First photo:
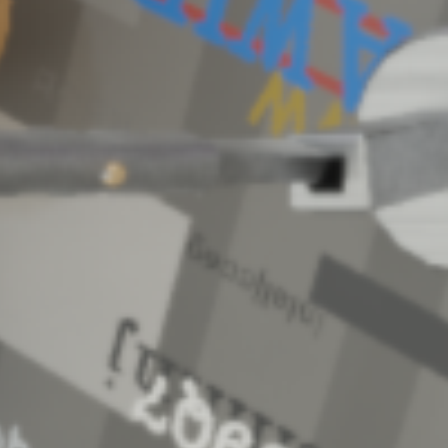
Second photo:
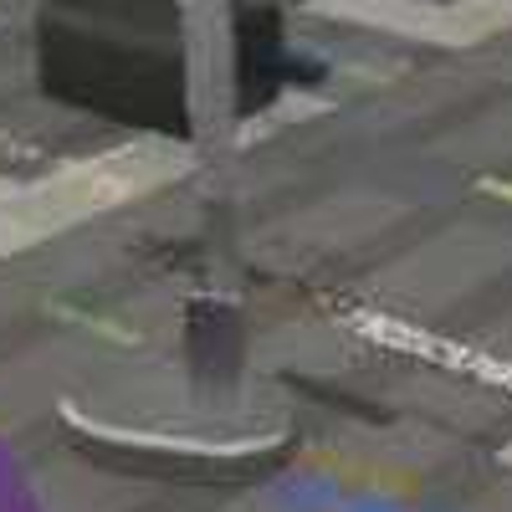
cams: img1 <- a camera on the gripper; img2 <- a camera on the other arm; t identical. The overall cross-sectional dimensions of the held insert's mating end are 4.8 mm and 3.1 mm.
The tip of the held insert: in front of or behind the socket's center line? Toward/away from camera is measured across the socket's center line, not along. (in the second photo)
in front
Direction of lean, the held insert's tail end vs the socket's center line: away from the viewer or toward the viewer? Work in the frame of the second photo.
toward
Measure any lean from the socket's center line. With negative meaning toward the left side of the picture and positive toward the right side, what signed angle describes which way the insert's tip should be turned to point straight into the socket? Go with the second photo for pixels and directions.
-5°
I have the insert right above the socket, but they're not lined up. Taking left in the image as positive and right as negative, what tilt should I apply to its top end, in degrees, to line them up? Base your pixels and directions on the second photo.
-5°
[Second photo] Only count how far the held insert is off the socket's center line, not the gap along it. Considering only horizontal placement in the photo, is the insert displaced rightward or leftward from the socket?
It's displaced rightward.
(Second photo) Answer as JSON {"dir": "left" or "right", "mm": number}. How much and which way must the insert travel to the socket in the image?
{"dir": "left", "mm": 1.3}
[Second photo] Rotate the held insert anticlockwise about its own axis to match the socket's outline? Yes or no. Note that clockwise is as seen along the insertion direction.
yes
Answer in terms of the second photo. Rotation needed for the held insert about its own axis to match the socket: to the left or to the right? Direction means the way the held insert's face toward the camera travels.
right
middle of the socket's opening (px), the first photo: (324, 174)
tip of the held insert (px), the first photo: (305, 162)
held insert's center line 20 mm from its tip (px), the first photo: (147, 162)
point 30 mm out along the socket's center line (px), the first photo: (64, 235)
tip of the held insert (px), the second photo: (227, 287)
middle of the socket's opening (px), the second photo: (218, 284)
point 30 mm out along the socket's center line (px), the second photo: (219, 75)
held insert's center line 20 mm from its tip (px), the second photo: (217, 159)
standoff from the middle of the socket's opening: 0.4 mm
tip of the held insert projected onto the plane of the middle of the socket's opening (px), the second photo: (227, 289)
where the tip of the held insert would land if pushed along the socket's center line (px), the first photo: (308, 161)
